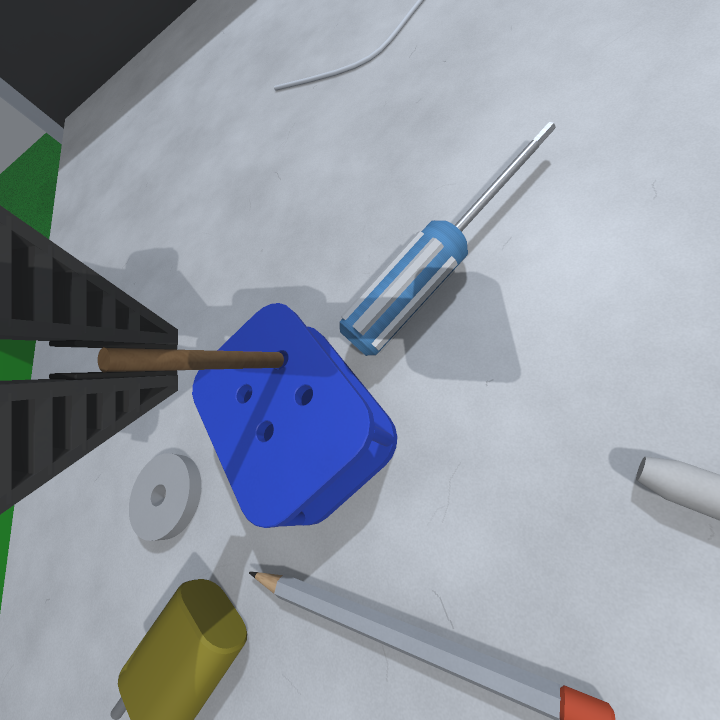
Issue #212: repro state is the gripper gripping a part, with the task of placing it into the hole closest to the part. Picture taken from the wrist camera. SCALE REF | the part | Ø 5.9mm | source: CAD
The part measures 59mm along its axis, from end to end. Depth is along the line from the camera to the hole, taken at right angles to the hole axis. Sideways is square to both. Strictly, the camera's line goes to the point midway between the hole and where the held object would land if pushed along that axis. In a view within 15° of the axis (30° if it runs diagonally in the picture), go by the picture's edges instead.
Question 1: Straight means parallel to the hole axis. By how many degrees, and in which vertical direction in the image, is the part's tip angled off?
21° up

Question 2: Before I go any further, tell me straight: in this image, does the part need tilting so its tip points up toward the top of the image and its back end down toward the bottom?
No

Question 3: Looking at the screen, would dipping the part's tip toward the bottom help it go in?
Yes

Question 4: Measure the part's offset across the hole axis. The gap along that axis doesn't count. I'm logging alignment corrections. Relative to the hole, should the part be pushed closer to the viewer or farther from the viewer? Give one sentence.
It should be pushed farther from the viewer.

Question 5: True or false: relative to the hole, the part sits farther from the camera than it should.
False
